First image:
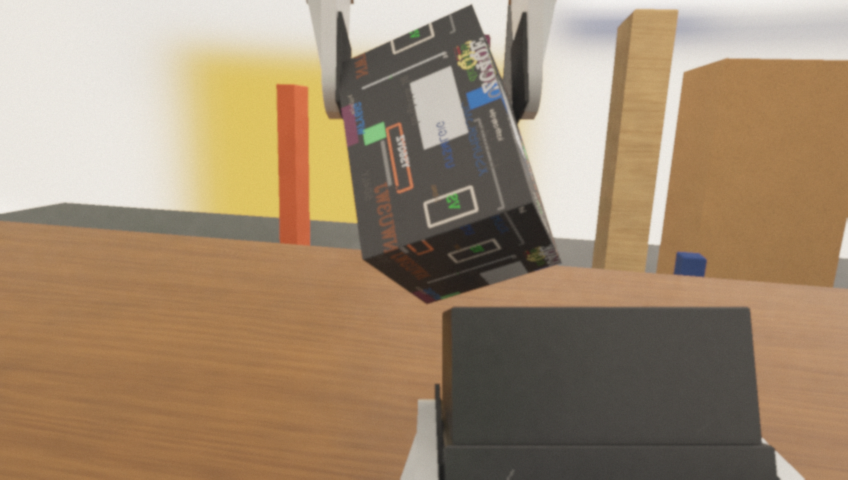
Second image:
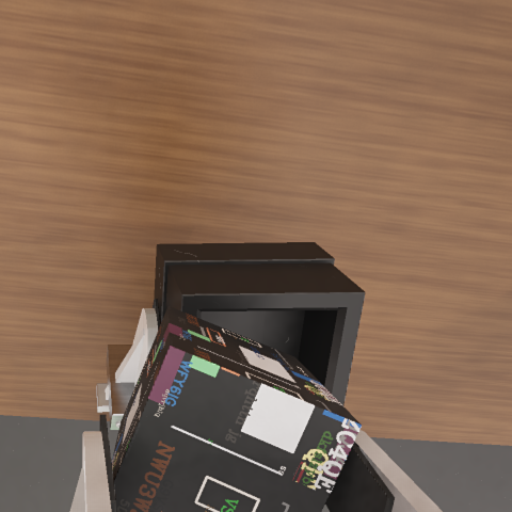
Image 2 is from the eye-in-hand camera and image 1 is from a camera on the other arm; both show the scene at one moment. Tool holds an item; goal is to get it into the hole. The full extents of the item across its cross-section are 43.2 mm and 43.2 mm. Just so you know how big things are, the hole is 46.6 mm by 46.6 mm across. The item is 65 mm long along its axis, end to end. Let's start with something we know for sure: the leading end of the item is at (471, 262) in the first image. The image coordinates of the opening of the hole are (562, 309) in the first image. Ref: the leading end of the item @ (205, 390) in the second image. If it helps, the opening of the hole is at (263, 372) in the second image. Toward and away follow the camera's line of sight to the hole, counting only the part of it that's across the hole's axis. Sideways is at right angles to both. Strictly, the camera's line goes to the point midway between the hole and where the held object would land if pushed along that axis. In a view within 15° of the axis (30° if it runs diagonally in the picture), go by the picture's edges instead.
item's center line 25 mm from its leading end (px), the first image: (452, 184)
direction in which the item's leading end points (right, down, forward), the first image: [0.17, 0.88, -0.44]
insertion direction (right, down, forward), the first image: [0.00, 0.99, -0.15]
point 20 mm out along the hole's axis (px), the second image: (284, 406)
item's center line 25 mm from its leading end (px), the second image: (211, 414)
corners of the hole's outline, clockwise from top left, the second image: (202, 314), (340, 312), (320, 426), (193, 428)
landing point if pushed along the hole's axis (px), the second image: (196, 369)
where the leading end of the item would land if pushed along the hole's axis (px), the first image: (471, 309)
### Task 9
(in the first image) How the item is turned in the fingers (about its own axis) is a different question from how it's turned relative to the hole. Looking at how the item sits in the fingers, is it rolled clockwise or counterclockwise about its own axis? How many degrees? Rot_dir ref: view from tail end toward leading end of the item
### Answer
22° clockwise
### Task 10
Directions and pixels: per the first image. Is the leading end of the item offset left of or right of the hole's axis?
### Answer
left
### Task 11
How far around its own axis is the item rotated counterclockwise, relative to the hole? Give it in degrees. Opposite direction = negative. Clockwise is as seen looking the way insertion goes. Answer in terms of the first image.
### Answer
-20
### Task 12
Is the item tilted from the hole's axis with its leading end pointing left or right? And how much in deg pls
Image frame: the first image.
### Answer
13° right
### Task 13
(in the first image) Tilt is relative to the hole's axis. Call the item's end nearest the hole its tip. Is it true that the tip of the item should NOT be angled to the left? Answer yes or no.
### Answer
no
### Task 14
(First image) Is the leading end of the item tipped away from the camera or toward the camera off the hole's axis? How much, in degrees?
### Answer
16° toward
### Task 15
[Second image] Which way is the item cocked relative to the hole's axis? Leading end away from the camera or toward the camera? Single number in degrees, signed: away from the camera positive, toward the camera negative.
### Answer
20
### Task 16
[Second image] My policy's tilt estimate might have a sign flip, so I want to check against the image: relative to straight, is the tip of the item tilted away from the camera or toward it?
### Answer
The tip is tilted away from the camera.
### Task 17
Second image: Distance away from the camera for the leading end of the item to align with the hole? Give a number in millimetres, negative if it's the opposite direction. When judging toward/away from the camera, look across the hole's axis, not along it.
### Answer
12
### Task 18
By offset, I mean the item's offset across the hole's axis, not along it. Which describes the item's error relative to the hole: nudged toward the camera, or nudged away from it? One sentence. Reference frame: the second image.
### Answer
It's nudged toward the camera.
